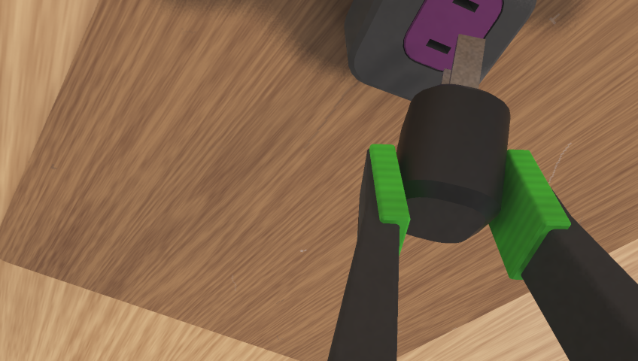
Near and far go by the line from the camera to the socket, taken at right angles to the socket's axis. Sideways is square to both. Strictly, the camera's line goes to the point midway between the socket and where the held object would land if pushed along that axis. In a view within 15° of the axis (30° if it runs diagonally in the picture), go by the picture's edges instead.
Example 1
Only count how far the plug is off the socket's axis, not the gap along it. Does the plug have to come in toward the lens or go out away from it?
in

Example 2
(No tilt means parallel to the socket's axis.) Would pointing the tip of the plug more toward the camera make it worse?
Yes

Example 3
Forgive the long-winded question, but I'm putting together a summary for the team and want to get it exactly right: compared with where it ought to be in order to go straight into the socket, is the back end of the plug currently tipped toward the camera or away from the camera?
Away

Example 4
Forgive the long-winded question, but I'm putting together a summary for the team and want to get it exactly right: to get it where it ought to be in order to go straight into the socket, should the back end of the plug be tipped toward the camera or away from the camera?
Toward

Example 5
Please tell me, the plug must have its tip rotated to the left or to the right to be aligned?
To the left.

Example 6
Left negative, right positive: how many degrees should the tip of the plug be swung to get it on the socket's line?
-26°

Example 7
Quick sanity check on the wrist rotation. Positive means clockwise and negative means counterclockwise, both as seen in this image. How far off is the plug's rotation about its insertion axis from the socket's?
-19°

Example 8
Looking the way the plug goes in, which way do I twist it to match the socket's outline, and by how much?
Clockwise, 19°
